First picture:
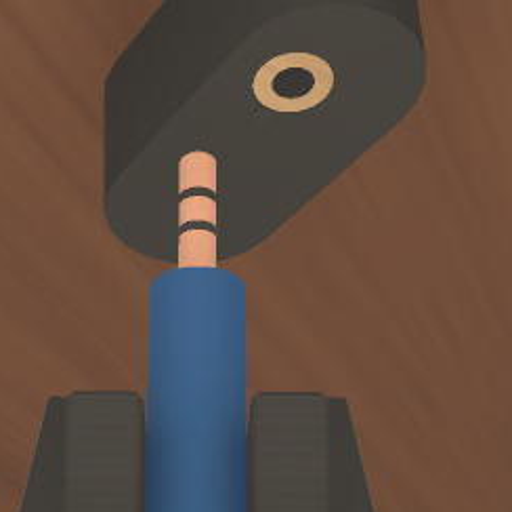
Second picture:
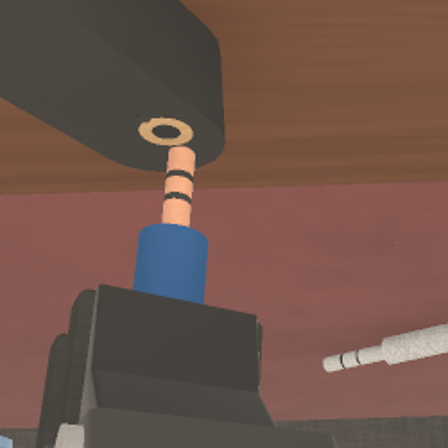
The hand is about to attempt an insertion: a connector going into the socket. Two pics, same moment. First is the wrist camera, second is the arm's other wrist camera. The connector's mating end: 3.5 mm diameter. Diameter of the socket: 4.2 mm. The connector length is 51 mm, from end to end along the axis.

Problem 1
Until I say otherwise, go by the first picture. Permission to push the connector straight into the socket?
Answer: No. Swing the connector's rear end 3° right and 7° closer to the camera, pivoting on its leading end. Shift the connector 9.6 mm right. Then push it straight in.
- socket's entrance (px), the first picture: [293, 82]
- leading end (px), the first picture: [198, 158]
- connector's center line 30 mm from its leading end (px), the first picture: [196, 454]
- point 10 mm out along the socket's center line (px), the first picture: [300, 163]
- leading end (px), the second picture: [182, 150]
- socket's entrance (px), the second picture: [166, 132]
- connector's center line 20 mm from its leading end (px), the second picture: [170, 280]
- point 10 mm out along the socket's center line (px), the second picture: [168, 191]
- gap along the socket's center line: 8.4 mm
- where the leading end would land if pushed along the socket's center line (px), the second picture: [180, 97]
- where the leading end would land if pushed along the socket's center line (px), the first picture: [195, 91]
